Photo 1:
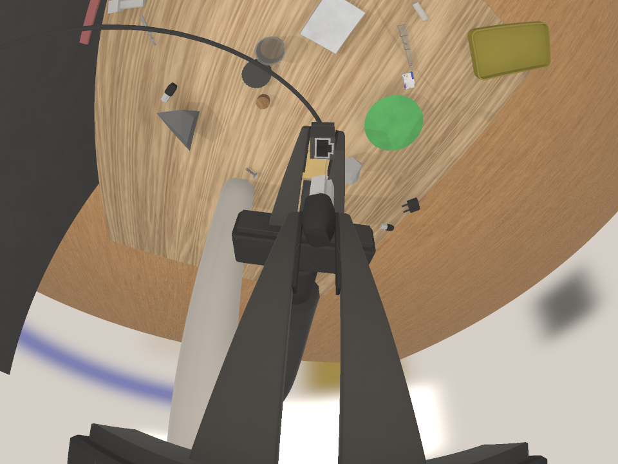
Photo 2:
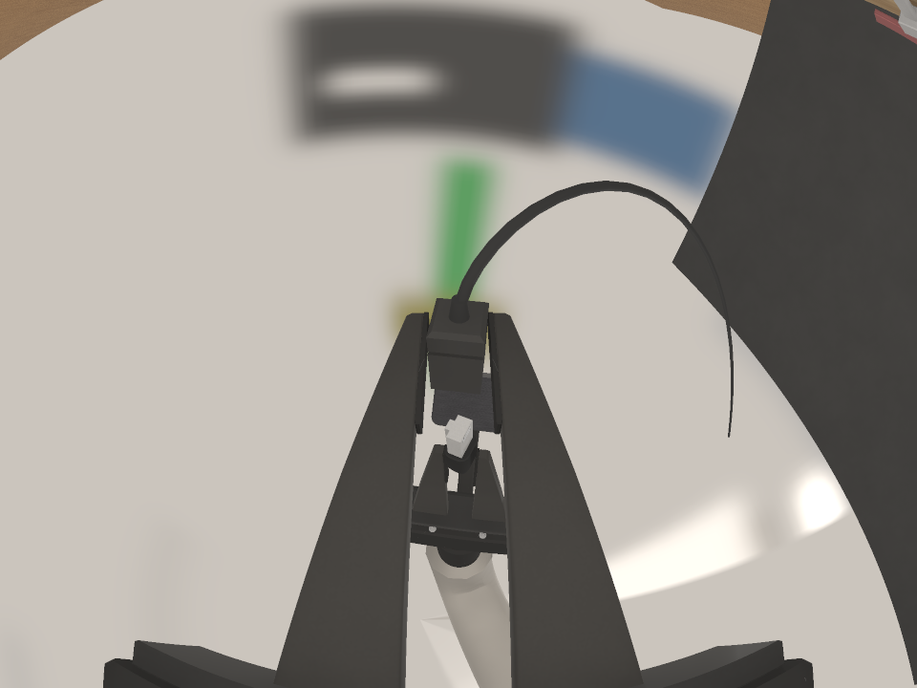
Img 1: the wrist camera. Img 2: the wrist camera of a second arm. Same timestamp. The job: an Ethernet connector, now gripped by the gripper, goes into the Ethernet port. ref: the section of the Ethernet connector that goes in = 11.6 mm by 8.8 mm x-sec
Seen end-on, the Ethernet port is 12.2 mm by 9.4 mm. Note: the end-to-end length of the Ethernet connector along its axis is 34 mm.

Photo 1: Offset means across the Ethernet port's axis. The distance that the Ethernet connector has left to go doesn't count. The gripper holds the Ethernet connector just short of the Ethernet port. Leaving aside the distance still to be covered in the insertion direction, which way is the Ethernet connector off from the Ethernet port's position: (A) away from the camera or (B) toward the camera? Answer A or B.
B

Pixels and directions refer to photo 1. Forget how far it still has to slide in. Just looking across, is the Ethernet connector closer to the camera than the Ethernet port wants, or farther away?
closer

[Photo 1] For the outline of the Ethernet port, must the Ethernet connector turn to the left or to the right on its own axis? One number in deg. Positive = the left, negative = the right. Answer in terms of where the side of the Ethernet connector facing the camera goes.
-18

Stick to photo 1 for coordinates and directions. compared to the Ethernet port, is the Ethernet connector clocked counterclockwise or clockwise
counterclockwise

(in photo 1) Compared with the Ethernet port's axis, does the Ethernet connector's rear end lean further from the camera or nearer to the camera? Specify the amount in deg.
0°

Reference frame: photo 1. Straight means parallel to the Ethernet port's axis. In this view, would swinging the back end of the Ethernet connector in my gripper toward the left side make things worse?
Yes

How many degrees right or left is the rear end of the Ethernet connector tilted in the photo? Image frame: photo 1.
2° left.

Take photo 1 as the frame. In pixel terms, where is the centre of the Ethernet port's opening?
(322, 148)

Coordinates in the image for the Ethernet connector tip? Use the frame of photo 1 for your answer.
(321, 185)

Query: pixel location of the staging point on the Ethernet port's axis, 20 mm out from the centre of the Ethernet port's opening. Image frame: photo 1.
(322, 166)

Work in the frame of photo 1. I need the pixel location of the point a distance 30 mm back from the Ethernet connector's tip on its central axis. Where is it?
(317, 231)

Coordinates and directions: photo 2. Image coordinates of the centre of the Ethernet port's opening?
(458, 371)

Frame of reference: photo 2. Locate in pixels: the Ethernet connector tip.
(459, 428)

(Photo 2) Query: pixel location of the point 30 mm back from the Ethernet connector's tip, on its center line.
(461, 459)

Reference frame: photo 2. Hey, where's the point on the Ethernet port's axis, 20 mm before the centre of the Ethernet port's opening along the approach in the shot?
(458, 405)

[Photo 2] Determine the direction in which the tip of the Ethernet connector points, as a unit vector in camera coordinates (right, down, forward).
[-0.04, -0.68, -0.73]

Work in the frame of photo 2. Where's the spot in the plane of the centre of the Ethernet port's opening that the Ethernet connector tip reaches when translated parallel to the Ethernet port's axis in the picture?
(459, 364)

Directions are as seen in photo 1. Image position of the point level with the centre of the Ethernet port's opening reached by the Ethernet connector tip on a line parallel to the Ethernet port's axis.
(322, 144)
